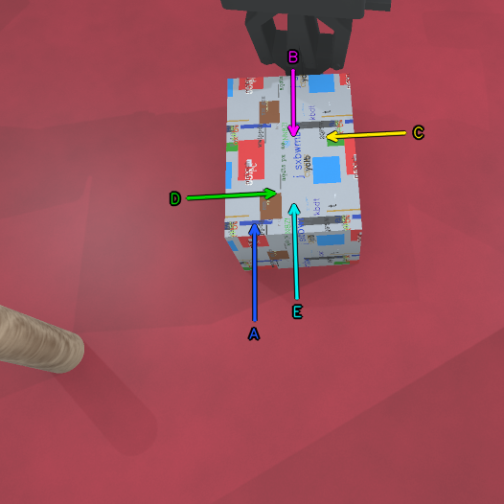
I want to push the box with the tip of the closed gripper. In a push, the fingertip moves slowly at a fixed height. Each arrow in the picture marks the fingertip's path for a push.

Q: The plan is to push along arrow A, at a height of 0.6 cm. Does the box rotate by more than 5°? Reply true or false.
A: true
